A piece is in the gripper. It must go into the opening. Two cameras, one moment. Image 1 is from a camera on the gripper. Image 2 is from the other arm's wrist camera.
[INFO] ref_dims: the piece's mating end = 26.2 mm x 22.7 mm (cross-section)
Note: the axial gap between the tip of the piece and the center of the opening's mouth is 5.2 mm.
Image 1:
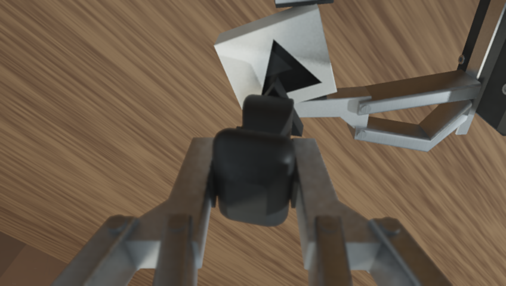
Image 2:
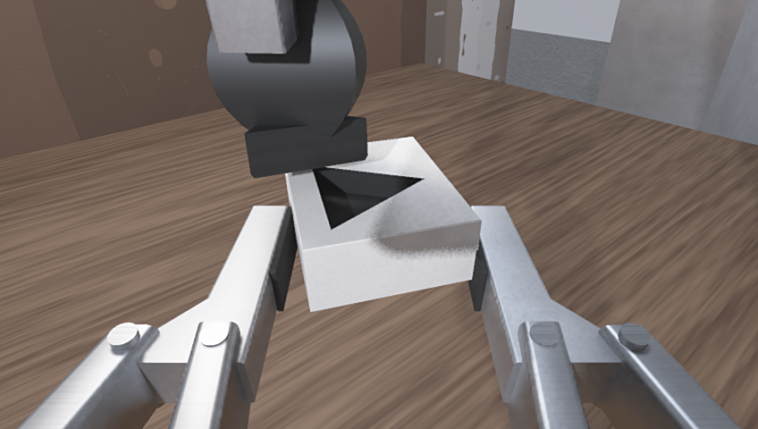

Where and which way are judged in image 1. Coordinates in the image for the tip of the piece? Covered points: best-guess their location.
(276,106)
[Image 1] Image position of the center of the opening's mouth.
(285,75)
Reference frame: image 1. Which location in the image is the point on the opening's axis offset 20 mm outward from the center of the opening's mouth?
(286,97)
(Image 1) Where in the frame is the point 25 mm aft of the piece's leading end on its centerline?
(265,140)
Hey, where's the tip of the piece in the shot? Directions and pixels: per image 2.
(303,160)
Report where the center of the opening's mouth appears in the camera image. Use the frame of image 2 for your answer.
(356,188)
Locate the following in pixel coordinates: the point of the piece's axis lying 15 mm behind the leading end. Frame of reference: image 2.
(296,93)
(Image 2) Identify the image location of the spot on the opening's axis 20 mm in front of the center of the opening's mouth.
(351,103)
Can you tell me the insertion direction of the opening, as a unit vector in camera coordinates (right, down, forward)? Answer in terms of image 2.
[0.01, 0.83, 0.55]
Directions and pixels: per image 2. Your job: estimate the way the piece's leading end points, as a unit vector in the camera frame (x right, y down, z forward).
[0.03, 0.91, 0.41]
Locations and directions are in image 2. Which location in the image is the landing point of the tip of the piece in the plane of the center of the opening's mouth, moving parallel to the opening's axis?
(305,180)
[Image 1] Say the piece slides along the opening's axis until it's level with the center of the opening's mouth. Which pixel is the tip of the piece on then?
(276,100)
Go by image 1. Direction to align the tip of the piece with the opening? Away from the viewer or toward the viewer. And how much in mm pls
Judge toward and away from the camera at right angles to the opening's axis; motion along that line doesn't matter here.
12.2 mm toward
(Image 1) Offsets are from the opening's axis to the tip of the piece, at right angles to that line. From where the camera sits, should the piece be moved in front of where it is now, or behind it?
in front
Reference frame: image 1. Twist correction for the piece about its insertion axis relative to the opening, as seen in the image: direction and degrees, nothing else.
counterclockwise 20.2°
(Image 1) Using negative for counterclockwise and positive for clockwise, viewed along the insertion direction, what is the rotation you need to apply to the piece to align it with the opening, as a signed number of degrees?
-20.2°
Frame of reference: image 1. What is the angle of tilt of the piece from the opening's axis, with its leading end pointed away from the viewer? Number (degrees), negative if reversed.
-1.0
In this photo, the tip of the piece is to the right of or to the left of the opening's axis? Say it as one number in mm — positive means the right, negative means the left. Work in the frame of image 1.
-4.3
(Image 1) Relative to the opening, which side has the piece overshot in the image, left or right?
Left
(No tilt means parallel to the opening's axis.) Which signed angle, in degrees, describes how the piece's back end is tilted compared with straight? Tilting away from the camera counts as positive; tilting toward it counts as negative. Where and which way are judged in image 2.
+9.6°
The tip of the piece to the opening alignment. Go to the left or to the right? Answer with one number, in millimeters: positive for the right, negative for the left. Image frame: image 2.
11.5
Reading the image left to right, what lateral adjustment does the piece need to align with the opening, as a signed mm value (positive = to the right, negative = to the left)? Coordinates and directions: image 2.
+11.5 mm
